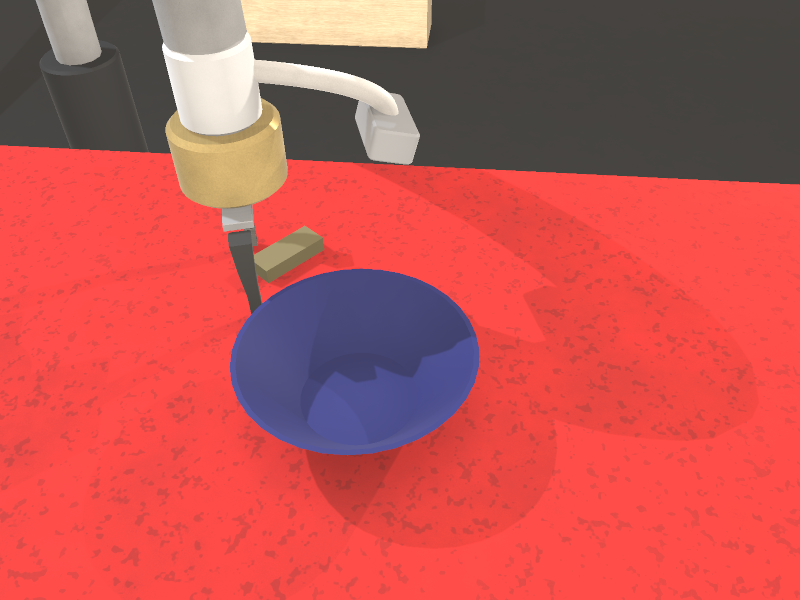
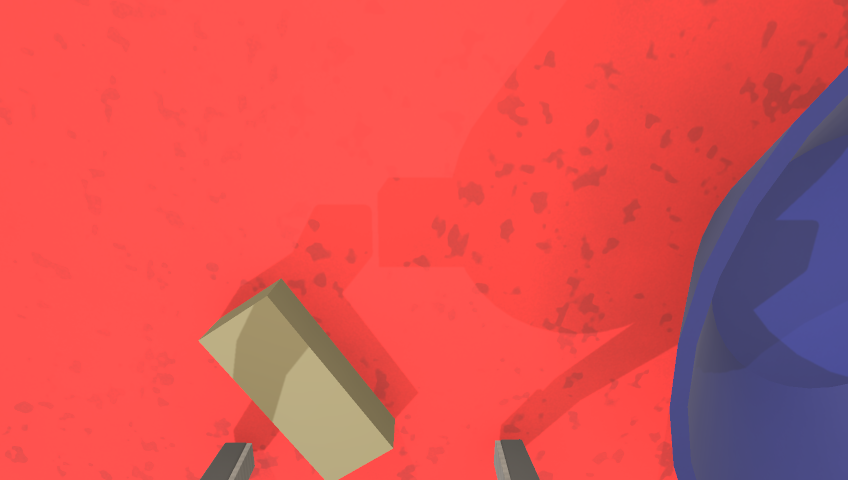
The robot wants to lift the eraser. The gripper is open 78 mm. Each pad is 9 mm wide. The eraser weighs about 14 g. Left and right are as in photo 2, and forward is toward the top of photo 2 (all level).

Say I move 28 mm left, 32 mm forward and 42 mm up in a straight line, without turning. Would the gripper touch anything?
No
